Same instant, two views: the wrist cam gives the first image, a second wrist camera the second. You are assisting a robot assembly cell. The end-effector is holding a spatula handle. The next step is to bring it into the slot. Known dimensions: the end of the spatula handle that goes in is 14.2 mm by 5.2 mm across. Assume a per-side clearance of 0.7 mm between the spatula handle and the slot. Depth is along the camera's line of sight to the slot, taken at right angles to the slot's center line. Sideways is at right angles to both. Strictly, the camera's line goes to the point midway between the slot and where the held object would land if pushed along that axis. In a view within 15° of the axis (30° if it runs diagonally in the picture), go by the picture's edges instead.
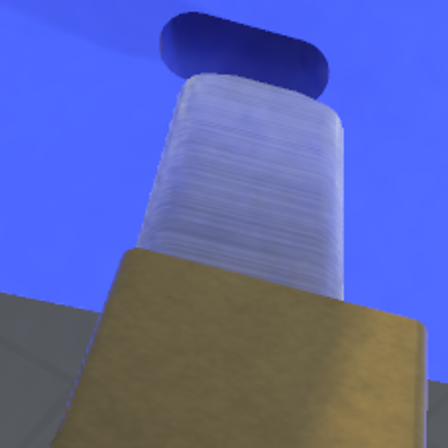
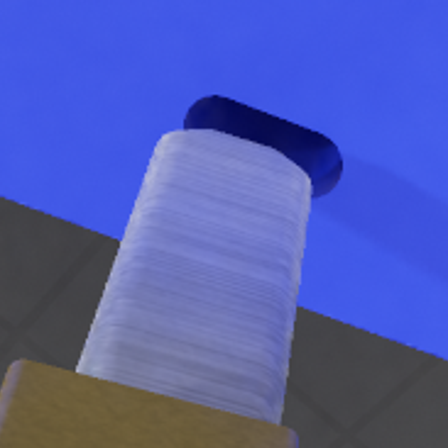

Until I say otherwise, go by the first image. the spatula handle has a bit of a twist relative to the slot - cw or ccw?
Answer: ccw

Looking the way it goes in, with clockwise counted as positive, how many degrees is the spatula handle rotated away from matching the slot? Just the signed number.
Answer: -2

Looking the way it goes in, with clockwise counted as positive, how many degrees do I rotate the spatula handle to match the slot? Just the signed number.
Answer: +2

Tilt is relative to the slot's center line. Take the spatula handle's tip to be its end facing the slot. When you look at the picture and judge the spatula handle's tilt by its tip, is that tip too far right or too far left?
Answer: The tip is too far right.

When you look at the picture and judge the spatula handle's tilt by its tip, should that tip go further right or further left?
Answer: The tip should go further left.

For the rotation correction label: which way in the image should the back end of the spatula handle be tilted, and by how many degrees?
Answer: Right, 3°

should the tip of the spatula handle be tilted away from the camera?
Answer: no

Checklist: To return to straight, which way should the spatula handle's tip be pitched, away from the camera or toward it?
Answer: The tip should be pitched 6° toward the camera.

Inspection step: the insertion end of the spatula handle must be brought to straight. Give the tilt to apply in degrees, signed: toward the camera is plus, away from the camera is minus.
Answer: 6°

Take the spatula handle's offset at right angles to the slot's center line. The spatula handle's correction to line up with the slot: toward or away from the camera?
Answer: Toward

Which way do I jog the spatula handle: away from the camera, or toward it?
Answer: toward

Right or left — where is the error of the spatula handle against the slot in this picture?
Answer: Right

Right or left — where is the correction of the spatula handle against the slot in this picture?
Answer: Left

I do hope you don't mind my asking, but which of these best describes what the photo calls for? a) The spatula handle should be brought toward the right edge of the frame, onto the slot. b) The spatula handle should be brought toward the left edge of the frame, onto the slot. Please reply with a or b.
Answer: b
